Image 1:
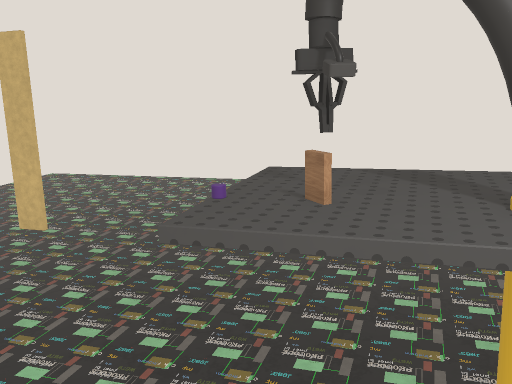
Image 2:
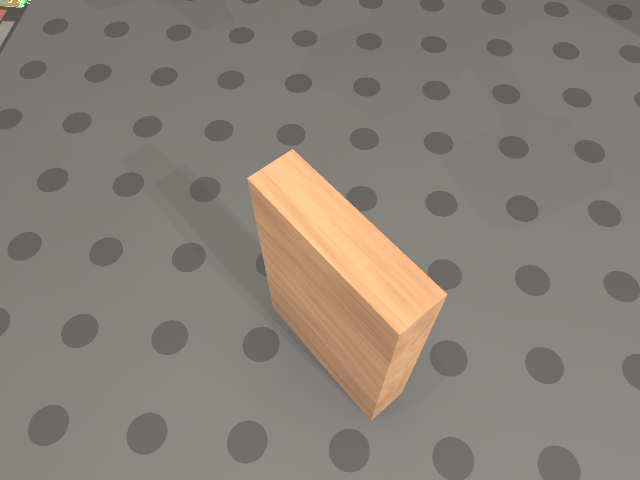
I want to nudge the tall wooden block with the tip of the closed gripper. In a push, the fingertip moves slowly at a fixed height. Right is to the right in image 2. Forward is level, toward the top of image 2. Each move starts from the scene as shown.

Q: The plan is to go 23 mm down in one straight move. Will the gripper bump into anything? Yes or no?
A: No

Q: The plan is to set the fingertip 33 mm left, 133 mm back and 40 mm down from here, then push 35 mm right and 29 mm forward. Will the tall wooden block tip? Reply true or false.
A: true
